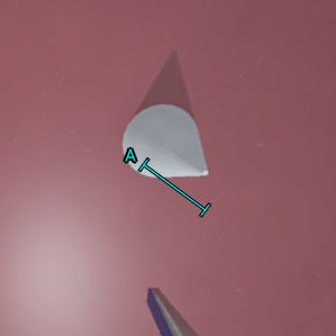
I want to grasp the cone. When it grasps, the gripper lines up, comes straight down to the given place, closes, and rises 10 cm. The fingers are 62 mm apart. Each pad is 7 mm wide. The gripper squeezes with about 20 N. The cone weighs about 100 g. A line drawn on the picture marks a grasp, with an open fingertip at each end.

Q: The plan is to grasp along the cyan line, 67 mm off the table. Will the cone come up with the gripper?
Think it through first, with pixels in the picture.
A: Open fingertips: [143, 164] and [205, 210]
Way in: clear.
Between the pads: nothing. They close 10 mm to the side of it.
Answer: No
